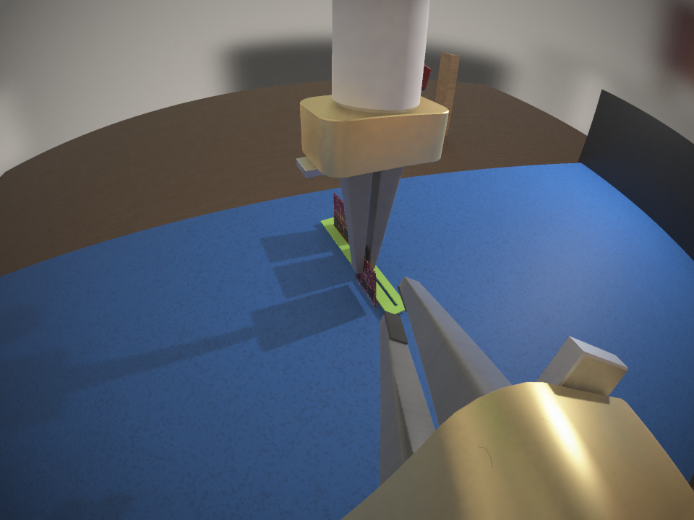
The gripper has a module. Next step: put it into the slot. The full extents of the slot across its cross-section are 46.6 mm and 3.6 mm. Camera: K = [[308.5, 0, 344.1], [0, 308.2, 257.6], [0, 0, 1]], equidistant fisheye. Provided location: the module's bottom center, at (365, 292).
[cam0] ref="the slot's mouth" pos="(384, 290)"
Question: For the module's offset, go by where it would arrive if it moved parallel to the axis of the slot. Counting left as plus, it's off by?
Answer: 19.6 mm

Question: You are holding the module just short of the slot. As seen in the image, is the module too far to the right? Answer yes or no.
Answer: No

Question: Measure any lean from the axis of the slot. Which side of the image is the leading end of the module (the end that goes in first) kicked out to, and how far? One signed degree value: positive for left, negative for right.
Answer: -5.4°

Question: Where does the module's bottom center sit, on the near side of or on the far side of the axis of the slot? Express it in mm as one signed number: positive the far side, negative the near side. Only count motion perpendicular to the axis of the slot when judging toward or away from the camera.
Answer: -7.0

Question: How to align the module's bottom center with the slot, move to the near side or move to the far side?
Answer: Far side

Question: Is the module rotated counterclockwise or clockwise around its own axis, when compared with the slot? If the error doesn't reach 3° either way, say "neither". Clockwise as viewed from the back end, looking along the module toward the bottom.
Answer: neither
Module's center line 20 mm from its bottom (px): (365, 280)
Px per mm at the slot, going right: 0.9
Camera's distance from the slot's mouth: 33.0 cm
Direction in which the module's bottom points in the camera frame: [0.09, 0.68, 0.72]
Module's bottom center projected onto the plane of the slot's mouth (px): (365, 292)
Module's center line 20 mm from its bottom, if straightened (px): (367, 279)
